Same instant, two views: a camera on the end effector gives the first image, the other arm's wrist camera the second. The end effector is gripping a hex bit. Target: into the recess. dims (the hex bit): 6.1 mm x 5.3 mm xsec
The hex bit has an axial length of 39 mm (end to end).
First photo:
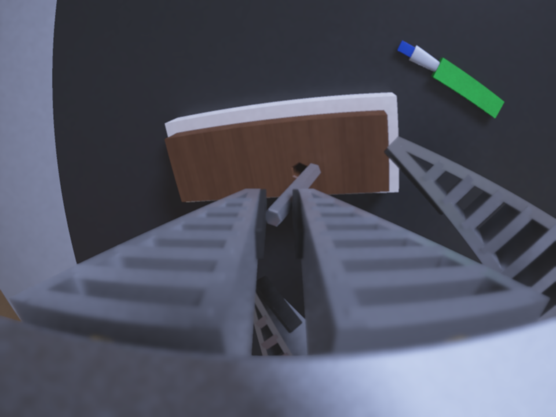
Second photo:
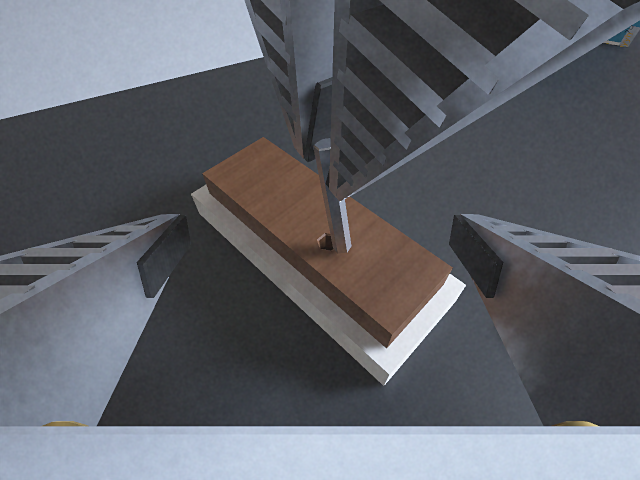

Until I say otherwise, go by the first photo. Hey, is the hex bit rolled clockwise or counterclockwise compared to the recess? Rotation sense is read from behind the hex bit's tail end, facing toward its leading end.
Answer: counterclockwise

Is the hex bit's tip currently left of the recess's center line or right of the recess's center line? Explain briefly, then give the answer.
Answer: Leading end at [313, 170], recess at [300, 171]
Gap along the axis ≈ 1.5 mm
Pushed straight in, it lands at [314, 168]
Its miss has a component of 12.2 px right
Scale that way ≈ 2.51 px/mm
Offset = 12.2 / 2.51 = 4.9 mm
So: right

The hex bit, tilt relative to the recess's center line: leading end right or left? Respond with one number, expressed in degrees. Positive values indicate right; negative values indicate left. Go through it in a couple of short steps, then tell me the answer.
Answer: Leading end at [313, 170]
30 mm back along its center line: [284, 204]
If it were straight, that would be at [303, 204]
The difference has a component of 18.4 px left
At about 3.24 px/mm, that's 18.4 / 3.24 = 5.7 mm
Its tail end leans asin(5.7 / 30) = 11° that way, so its leading end points right
So: 11

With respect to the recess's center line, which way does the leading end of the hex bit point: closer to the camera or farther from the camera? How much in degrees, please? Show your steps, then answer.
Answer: Leading end at [313, 170]
30 mm back along its center line: [284, 204]
If it were straight, that would be at [303, 204]
The difference has a component of 7.6 px farther from the camera
At about 2.85 px/mm, that's 7.6 / 2.85 = 2.7 mm
Its tail end leans asin(2.7 / 30) = 5° that way, so its leading end points closer to the camera
So: closer, 5°

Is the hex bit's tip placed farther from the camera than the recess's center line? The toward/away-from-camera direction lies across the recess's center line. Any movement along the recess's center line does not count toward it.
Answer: no

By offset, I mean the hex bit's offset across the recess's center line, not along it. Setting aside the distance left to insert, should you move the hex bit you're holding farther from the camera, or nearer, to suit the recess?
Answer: Farther
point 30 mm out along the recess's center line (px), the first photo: [286, 204]
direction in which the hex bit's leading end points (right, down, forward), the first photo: [0.40, -0.47, 0.79]
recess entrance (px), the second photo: [328, 241]
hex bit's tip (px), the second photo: [342, 247]
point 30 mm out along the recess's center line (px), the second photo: [329, 177]
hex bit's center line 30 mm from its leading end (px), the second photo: [329, 172]
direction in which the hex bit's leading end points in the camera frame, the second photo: [0.16, 0.69, 0.70]
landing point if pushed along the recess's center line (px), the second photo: [342, 250]

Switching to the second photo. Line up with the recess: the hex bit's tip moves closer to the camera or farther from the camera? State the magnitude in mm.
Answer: farther, 3.2 mm

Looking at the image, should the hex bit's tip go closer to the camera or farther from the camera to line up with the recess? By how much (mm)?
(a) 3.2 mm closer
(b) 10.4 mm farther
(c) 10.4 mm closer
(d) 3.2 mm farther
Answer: d

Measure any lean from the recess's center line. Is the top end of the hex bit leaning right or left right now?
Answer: Left

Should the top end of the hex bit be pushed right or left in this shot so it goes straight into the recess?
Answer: Right.

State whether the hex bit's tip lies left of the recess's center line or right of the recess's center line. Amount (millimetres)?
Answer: right, 4.8 mm

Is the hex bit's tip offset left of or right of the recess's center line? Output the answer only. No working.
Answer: right
